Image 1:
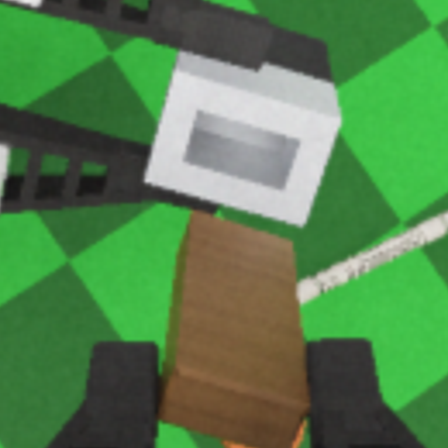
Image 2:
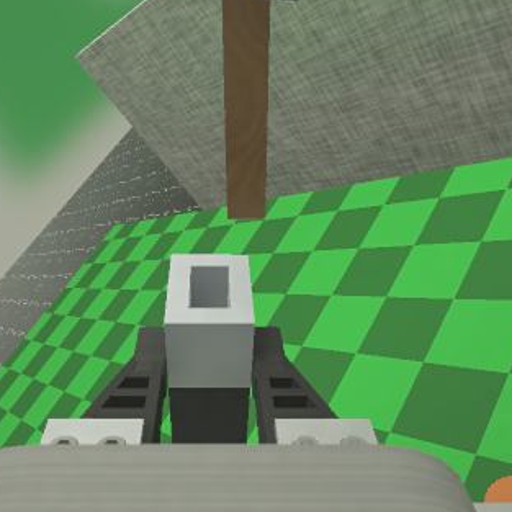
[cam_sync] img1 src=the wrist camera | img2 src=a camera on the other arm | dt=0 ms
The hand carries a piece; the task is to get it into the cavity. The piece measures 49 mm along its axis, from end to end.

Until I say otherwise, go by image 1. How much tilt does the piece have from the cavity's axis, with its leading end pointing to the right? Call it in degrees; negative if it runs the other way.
-1
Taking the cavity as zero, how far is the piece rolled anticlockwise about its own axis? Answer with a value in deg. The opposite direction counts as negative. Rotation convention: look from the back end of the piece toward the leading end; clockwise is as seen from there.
-2
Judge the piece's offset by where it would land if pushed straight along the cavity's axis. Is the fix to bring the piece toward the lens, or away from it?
Toward the lens, 7.6 mm.
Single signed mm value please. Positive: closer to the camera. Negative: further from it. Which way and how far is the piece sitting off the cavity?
-7.6
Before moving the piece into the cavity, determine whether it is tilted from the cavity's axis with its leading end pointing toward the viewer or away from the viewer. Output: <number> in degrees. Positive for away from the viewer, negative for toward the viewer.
2
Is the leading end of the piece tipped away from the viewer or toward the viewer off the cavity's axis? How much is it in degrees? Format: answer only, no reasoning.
2 degrees away
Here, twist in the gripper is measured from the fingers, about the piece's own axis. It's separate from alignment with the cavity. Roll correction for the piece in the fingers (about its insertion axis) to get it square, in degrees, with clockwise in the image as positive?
-19°
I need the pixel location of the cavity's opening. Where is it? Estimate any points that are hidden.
(241, 151)
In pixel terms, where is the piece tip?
(234, 246)
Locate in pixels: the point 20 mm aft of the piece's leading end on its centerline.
(233, 303)
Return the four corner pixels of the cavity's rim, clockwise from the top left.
(197, 109), (301, 139), (284, 191), (181, 162)
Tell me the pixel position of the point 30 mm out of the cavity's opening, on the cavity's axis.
(238, 226)
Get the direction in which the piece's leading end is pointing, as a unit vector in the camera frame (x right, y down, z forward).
[0.00, -0.45, 0.89]
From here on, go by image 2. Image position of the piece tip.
(245, 203)
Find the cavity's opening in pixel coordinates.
(209, 285)
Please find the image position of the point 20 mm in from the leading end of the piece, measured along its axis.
(245, 104)
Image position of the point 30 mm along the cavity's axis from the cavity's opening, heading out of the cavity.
(209, 158)
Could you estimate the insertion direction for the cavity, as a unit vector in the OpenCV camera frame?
[0.00, 0.78, 0.62]
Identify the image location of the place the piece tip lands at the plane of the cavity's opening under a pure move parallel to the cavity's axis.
(242, 282)
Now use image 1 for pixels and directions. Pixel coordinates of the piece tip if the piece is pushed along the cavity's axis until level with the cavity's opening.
(236, 196)
